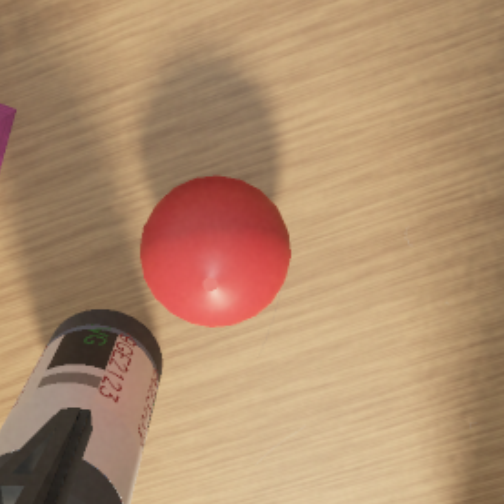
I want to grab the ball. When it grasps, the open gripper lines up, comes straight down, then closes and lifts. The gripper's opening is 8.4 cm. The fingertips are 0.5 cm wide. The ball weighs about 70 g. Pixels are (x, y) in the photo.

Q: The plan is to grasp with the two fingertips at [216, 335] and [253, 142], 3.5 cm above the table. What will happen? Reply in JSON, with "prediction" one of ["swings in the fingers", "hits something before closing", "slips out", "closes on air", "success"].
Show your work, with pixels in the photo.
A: Way in: clear.
The fingers overlap it by 2.5 cm from their tips.
Width at the pads: 5.7 cm
Once gripped, the pads press on it about 20° from head-on.
Weight: about 70 g
Center of mass: [215, 250], 0.7 cm horizontally from the middle of where it's gripped
The pads can hold that.
Answer: {"prediction": "success"}
